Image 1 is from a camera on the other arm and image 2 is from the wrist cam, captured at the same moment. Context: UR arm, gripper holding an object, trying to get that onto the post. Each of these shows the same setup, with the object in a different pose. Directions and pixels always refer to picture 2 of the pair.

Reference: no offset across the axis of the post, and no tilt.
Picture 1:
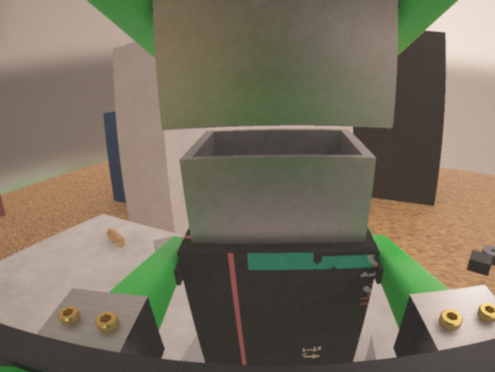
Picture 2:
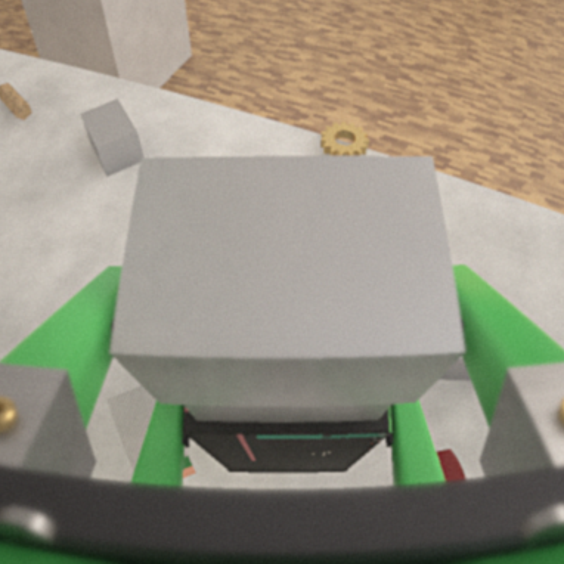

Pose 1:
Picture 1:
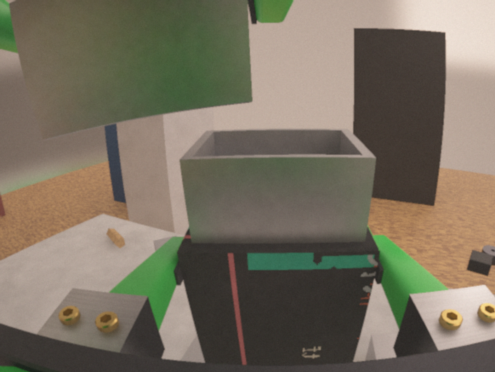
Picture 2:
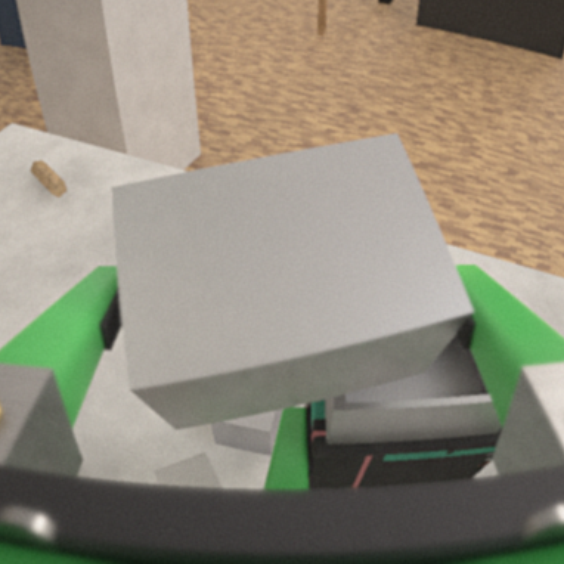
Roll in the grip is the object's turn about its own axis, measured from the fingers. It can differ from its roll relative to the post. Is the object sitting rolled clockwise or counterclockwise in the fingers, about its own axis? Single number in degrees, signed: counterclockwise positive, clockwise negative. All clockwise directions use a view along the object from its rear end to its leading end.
13
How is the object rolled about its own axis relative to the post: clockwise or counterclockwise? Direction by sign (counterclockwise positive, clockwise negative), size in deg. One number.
13
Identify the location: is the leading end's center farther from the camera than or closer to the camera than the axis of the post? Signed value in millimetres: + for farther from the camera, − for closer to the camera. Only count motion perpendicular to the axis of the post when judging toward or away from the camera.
-8.9
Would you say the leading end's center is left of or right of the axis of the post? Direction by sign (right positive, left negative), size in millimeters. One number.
-27.6
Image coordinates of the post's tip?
(427, 347)
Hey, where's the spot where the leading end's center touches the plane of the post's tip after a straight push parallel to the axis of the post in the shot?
(282, 356)
